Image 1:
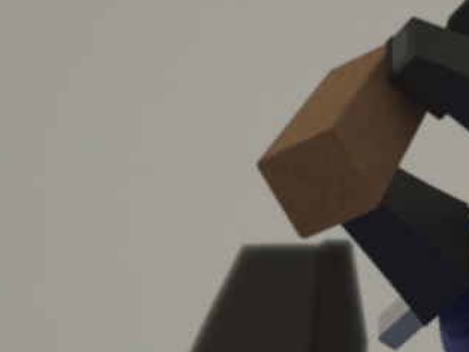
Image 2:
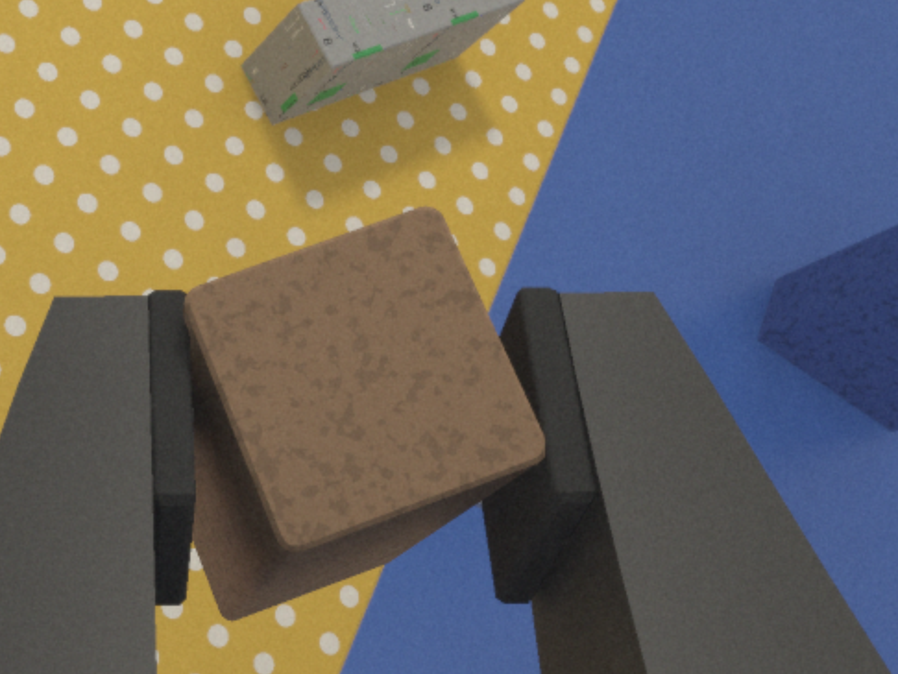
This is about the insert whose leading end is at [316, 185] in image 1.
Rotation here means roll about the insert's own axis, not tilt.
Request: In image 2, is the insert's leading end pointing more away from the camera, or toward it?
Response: away
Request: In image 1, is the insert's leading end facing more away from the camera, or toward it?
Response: toward
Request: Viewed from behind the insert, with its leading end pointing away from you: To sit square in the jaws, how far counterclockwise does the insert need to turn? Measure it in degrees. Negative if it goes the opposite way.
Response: -20
